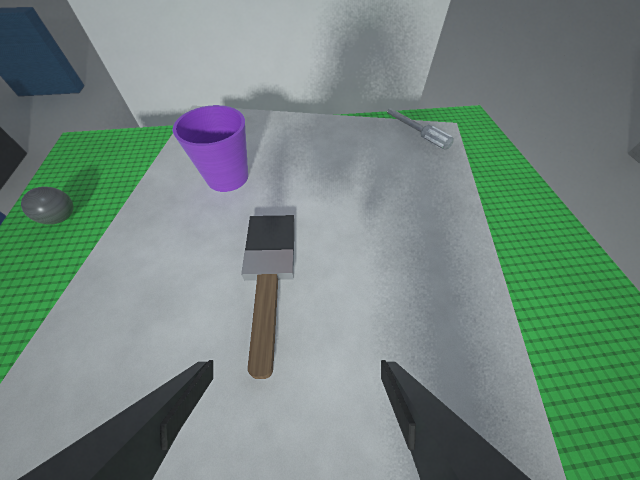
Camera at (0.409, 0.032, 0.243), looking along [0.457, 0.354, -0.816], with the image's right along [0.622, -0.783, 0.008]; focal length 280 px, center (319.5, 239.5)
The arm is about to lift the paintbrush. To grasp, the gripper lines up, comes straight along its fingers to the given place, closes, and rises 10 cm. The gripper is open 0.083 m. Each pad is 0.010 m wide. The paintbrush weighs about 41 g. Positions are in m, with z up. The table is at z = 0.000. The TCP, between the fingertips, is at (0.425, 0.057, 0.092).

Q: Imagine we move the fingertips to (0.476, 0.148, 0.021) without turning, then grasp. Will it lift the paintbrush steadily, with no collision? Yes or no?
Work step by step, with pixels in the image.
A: Open fingertips: (217, 268) and (309, 268)
Their height above the table: 0.021 m
Way in: clear.
Between the pads: nothing. They close 0.007 m short of it.
Answer: No

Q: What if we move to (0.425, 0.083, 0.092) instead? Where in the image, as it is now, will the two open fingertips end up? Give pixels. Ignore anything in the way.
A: (182, 336) and (339, 336)

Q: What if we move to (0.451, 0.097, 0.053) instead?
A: (223, 309) and (341, 309)
